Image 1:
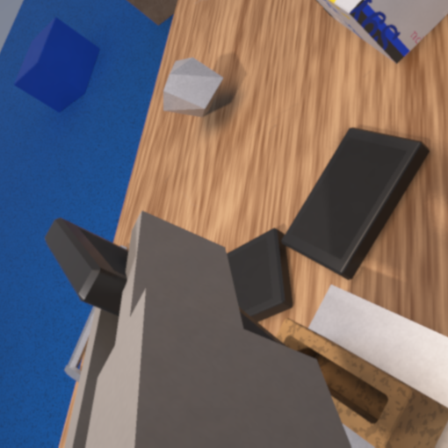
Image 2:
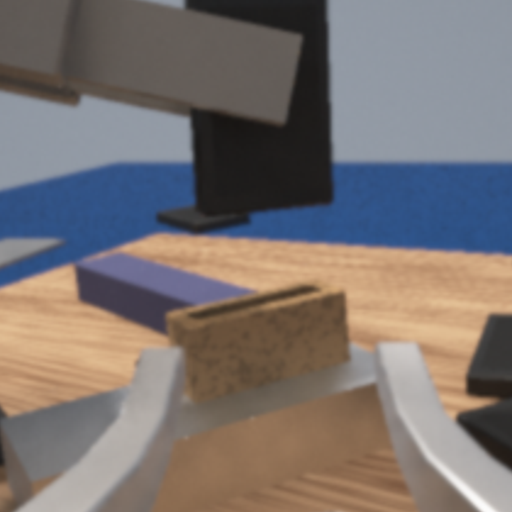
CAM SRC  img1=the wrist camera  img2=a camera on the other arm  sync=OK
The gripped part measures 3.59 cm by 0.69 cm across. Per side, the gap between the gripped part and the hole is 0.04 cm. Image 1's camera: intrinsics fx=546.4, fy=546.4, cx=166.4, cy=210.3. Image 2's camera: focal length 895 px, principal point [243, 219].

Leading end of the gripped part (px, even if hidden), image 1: [257, 338]
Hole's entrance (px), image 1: [326, 374]
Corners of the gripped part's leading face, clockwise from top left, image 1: [229, 303], [302, 363], [291, 382], [220, 318]
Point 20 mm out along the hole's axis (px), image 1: [277, 352]
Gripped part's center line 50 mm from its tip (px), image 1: [87, 261]
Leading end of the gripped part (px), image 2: [265, 210]
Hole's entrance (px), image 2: [256, 301]
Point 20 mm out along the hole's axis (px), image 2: [248, 225]
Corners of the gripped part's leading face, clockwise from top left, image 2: [199, 215], [321, 203], [330, 205], [205, 217]
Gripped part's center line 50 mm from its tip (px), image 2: [257, 8]
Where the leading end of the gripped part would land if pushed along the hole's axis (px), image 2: [274, 297]
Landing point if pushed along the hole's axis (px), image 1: [313, 365]

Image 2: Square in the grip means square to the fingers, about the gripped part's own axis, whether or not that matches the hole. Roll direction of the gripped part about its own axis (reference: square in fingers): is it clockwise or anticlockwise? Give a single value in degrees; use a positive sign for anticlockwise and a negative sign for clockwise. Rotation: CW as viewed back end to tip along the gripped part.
15

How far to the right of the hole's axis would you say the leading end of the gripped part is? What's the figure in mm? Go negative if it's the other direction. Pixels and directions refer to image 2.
4.7

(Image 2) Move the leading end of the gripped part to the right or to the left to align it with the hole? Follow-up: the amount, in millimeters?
Left, 4.7 mm

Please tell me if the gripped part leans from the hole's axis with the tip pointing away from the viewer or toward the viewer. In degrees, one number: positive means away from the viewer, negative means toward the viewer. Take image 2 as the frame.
-3

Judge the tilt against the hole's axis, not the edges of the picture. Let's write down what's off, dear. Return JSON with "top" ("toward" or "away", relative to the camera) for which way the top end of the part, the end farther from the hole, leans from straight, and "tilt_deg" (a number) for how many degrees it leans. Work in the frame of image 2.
{"top": "away", "tilt_deg": 3}

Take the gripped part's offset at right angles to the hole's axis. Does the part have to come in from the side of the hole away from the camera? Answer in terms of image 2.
Yes

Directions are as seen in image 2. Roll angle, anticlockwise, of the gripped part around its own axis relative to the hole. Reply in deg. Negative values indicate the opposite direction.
-4

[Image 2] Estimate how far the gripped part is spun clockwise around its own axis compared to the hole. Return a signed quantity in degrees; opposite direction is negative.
4
